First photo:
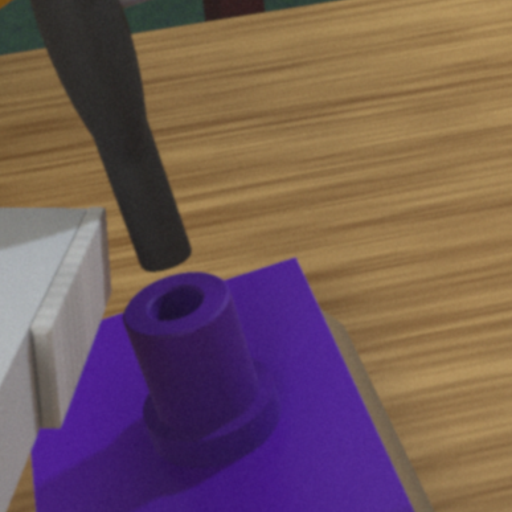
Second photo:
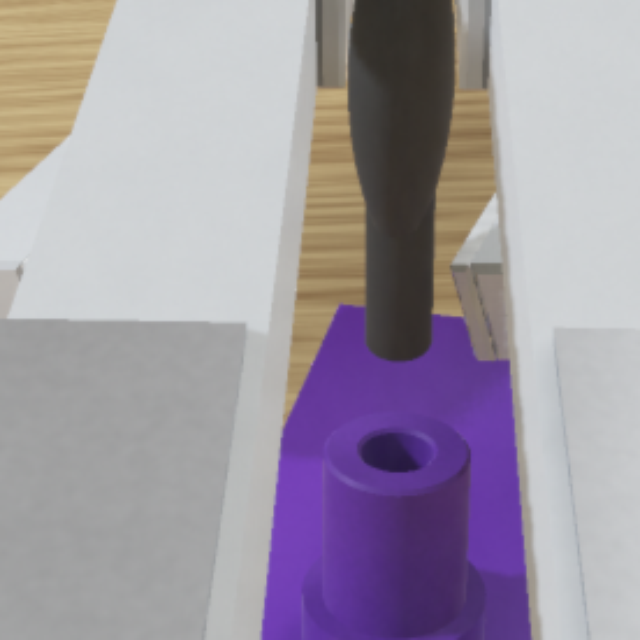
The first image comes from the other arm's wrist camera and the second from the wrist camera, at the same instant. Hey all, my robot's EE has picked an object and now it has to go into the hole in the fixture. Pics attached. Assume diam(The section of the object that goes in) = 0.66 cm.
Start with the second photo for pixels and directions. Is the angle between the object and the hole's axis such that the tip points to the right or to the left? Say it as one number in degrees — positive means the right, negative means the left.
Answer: 0
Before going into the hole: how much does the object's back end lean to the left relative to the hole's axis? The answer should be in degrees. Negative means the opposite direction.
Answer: 0
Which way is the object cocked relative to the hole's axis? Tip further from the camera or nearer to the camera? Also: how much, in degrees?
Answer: Further, 8 deg
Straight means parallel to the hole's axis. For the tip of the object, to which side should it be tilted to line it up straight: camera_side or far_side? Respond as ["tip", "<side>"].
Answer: ["tip", "camera_side"]
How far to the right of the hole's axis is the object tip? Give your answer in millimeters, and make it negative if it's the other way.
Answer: 0
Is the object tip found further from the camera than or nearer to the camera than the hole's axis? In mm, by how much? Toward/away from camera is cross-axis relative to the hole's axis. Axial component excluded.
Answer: Further, 5 mm
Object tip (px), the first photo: [166, 259]
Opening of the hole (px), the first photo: [175, 302]
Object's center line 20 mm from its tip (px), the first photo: [112, 106]
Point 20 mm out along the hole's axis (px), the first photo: [129, 168]
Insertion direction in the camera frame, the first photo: [0.22, 0.78, 0.58]
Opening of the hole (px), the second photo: [397, 449]
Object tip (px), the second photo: [398, 341]
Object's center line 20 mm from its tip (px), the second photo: [400, 165]
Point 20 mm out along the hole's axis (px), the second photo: [401, 261]
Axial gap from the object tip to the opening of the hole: 9 mm
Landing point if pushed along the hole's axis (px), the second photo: [396, 423]
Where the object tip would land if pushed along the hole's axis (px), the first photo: [187, 318]
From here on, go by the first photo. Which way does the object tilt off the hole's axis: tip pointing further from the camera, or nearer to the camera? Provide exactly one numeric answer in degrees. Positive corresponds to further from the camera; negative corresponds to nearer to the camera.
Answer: -8
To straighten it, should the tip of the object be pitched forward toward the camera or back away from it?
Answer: The tip should be pitched back away from the camera.
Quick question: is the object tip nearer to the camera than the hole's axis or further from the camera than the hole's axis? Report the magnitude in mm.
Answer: Nearer, 4 mm
